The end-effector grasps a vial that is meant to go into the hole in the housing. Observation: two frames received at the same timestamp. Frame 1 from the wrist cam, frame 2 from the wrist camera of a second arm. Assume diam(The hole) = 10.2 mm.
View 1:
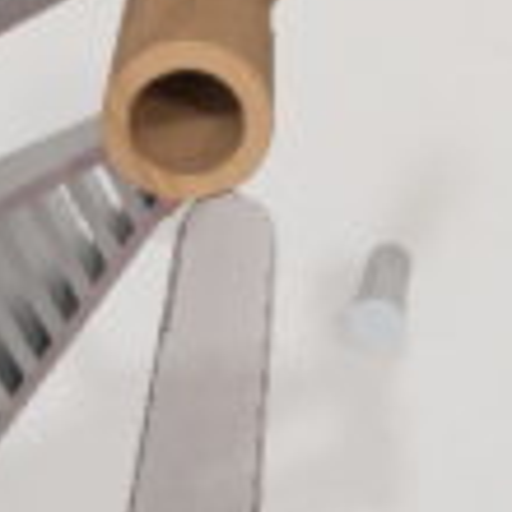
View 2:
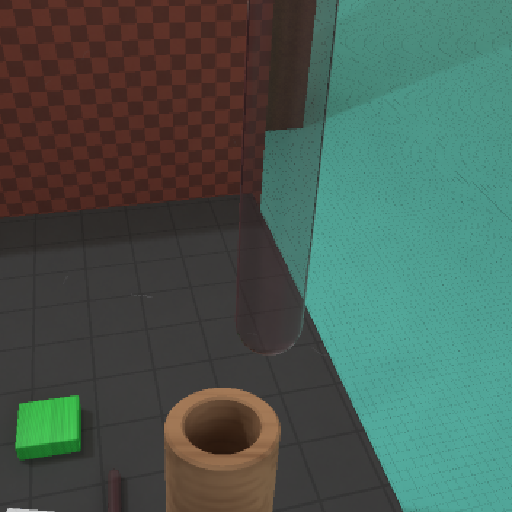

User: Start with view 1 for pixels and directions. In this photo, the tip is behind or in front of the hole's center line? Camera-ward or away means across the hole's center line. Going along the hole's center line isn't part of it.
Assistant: behind
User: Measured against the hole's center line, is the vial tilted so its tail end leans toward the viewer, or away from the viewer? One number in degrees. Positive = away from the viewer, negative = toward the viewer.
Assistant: 1
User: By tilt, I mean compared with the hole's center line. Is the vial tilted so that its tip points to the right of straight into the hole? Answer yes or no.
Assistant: yes
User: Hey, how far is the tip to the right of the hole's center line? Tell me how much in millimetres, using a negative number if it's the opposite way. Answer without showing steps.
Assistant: 4.1
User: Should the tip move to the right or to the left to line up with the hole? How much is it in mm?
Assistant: left, 4.1 mm
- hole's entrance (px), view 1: (187, 124)
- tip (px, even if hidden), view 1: (229, 220)
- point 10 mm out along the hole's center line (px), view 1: (182, 172)
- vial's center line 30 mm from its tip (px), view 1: (205, 420)
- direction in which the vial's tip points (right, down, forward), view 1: [0.03, -0.29, 0.96]
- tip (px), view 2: (266, 347)
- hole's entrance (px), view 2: (223, 423)
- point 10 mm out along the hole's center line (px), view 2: (225, 362)
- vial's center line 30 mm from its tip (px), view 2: (285, 105)
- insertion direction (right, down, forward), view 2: [-0.06, 0.87, 0.49]
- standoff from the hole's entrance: 11.1 mm
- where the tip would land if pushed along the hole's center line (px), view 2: (261, 415)
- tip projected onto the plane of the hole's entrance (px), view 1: (231, 164)
